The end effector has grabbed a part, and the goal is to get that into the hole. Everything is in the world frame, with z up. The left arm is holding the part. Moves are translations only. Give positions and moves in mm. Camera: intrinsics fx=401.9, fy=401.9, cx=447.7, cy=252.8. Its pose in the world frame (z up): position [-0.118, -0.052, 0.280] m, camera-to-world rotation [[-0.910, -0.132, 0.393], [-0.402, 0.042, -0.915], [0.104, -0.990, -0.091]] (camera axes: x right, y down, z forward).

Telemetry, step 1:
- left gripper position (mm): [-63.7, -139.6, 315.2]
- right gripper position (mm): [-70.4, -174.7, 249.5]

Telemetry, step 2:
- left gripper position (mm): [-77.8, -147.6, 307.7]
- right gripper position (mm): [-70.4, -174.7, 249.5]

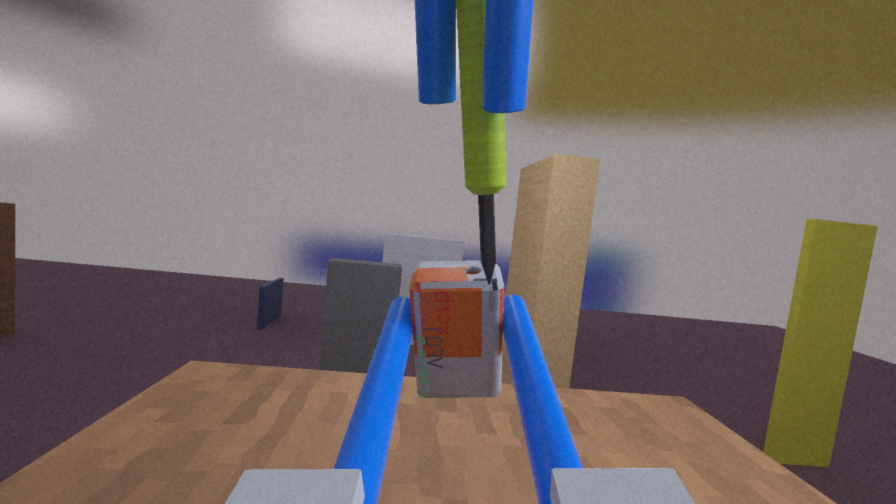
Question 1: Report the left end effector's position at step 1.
[-63.7, -139.6, 315.2]
